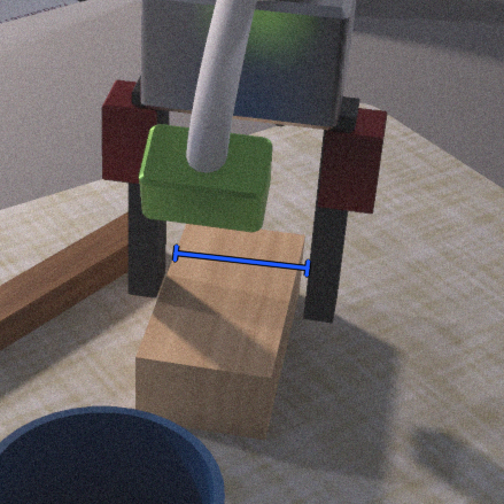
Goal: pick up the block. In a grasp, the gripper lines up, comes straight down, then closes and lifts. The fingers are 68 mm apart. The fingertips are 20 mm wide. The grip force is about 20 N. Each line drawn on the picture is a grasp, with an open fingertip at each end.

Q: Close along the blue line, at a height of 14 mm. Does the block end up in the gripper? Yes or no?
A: Yes
